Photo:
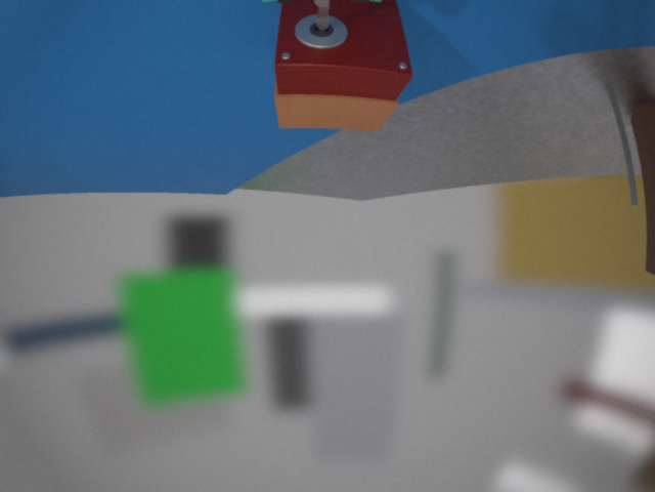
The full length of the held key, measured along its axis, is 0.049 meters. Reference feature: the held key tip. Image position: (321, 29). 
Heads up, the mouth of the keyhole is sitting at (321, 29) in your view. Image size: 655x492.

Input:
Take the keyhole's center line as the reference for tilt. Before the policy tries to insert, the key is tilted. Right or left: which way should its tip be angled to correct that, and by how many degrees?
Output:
Left, 5 degrees
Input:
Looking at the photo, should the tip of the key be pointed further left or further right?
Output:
It should be pointed further left.
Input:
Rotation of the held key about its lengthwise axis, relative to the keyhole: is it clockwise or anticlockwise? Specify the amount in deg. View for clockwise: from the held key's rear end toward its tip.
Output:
Can't tell exactly from this view: probably between 20° clockwise and 11° anticlockwise. I'd look again from closer, or from another side.
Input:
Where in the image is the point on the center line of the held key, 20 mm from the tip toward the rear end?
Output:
(321, 2)
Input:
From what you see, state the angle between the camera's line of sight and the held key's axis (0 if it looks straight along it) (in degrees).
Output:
46°
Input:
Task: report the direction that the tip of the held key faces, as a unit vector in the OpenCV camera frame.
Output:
[-0.02, -0.04, 1.00]
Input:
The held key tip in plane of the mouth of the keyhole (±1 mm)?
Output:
Yes
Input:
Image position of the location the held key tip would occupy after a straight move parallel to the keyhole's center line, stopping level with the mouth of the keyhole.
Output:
(321, 29)
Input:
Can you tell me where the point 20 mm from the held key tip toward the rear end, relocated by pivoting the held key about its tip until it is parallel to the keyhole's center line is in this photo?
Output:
(325, 2)
